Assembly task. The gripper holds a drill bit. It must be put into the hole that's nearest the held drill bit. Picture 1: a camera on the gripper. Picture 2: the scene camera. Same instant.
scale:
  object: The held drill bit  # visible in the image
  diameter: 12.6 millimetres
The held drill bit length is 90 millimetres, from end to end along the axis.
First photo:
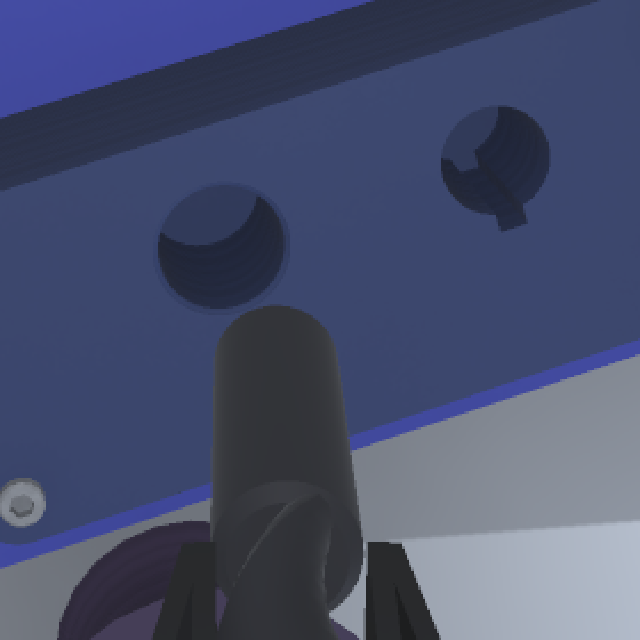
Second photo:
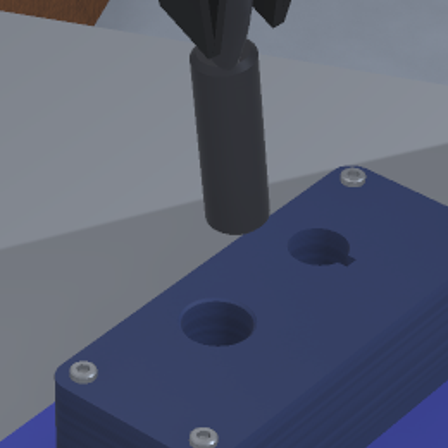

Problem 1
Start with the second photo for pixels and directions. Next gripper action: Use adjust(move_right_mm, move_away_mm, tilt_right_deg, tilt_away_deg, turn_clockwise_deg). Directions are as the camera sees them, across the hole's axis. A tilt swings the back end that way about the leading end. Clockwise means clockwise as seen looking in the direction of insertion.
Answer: adjust(-3.2, 0.8, 6, 5, 0)
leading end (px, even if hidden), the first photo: [275, 359]
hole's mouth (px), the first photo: [222, 249]
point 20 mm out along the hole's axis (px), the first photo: [246, 313]
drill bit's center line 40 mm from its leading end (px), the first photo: [287, 559]
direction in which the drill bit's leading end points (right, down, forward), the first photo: [0.00, -0.15, 0.99]
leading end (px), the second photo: [238, 218]
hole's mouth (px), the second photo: [217, 321]
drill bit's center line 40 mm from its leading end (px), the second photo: [223, 51]
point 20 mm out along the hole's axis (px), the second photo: [220, 241]
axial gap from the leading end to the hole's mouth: 26.3 mm
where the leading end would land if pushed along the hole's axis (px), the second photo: [233, 324]
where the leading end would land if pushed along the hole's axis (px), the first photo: [240, 269]
